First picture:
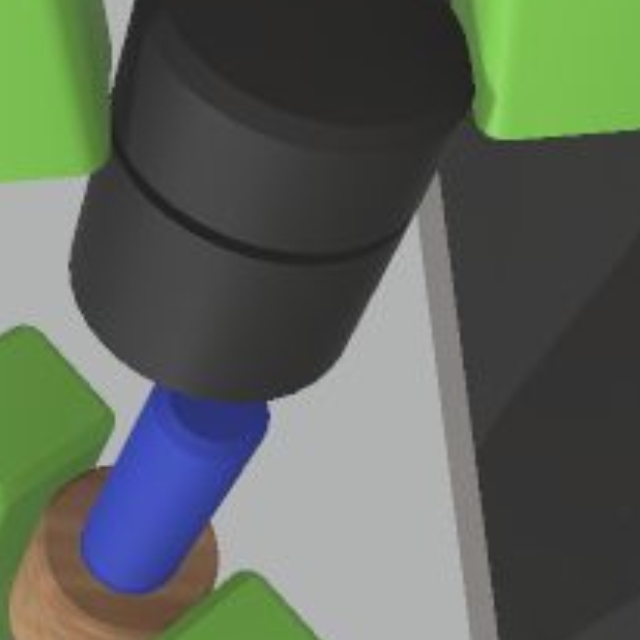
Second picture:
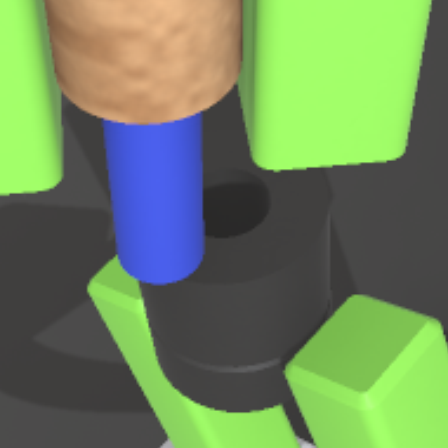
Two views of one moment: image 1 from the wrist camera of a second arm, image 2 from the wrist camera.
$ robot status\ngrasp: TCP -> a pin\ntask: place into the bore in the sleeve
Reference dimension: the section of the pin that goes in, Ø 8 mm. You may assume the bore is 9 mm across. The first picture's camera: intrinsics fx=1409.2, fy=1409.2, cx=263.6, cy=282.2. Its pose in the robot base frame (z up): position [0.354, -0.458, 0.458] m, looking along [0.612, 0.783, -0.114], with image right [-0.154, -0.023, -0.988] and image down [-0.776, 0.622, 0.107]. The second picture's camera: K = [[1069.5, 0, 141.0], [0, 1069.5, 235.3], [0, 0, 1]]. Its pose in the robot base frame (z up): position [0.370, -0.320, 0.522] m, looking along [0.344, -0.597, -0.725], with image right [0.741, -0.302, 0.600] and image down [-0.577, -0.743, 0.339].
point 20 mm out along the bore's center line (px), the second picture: [204, 43]
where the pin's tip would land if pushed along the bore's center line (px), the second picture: [162, 262]
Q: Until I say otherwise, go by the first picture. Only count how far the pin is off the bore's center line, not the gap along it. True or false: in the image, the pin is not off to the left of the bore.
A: True
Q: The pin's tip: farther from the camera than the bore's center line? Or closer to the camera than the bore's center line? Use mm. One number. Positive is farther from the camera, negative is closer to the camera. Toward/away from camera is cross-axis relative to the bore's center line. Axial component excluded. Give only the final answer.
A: -9
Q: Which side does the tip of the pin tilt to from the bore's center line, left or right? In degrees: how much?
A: right, 4°
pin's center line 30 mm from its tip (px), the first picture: [109, 582]
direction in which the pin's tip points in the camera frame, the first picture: [0.31, -0.56, -0.77]
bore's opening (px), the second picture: [224, 202]
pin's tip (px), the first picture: [215, 400]
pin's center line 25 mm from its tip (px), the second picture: [146, 42]
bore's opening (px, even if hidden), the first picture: [214, 282]
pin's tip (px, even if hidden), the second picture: [161, 256]
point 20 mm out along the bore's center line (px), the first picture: [153, 441]
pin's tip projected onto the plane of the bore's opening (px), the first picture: [218, 391]
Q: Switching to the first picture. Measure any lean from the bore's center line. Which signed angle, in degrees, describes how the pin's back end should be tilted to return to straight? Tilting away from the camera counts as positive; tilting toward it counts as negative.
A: -4°
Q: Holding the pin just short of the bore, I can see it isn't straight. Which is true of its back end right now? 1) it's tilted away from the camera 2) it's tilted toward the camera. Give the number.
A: 1
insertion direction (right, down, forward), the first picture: [0.27, -0.63, -0.73]
